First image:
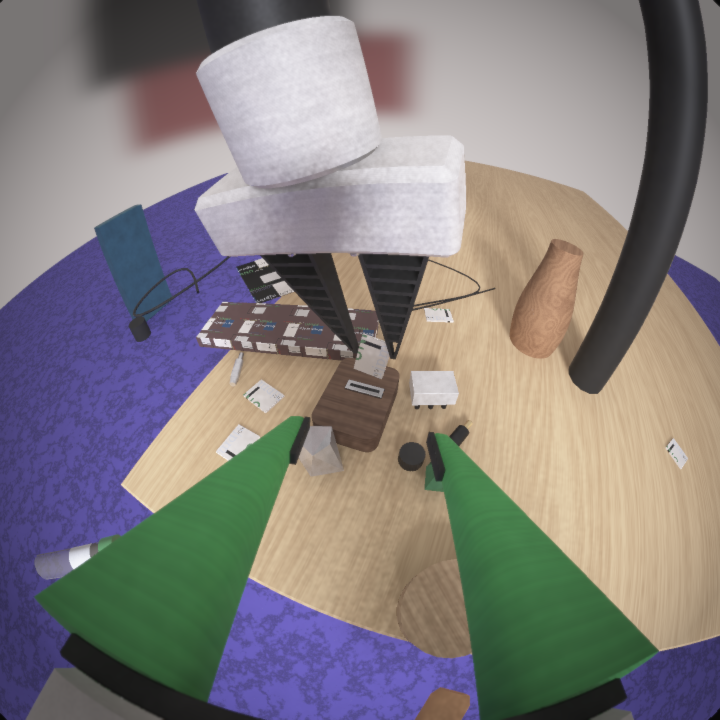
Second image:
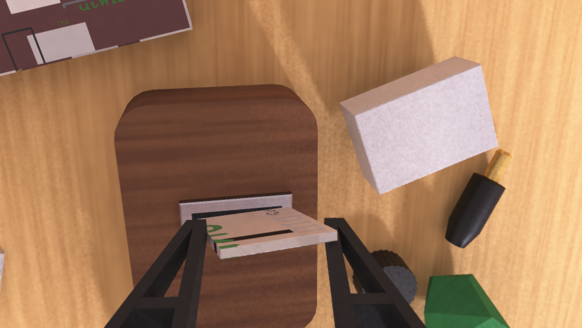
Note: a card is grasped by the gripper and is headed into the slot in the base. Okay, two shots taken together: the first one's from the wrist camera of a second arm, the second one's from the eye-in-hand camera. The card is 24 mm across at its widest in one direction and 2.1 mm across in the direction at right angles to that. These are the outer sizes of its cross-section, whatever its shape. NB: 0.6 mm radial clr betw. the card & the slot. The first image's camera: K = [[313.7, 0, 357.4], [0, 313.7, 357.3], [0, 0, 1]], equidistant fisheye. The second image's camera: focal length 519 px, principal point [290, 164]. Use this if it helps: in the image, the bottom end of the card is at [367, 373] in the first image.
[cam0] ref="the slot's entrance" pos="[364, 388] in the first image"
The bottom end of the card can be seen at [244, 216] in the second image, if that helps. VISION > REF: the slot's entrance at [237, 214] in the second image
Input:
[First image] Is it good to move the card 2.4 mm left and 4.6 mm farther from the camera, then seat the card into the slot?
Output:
No. That move goes the wrong way. Tilt the card's rear end 12 deg left and 11 deg closer to the camera, pivoting on its leading end. Move the card 2.4 mm left and 4.6 mm closer to the camera. Then guide it straight in.
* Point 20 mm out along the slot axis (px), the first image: [364, 371]
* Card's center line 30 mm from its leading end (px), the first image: [377, 341]
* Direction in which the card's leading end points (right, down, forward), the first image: [-0.21, 0.81, 0.54]
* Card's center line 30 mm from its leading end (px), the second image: [278, 242]
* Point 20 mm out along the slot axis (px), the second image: [244, 249]
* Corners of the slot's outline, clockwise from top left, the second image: [191, 213], [281, 205], [282, 216], [192, 224]
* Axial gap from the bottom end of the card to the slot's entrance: 12.5 mm
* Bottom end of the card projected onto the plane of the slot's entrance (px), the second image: [239, 197]
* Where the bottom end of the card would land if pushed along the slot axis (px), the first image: [367, 383]
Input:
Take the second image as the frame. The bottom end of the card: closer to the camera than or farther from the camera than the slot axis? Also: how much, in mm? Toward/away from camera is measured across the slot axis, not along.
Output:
Closer, 5.0 mm
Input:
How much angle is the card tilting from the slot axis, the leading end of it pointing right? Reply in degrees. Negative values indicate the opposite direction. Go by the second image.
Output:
-10
